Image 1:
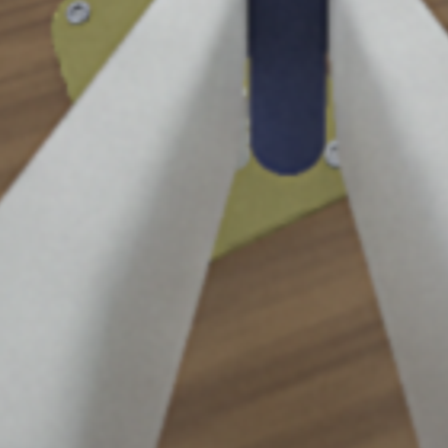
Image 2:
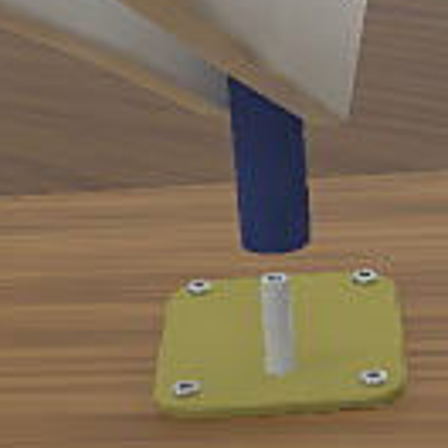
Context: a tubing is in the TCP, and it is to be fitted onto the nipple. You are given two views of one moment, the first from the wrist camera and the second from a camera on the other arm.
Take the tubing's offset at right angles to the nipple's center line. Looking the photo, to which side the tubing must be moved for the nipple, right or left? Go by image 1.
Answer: Left

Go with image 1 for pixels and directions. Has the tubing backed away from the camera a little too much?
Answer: No

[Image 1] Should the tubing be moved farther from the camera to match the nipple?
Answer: Yes

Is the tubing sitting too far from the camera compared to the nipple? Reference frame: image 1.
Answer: No
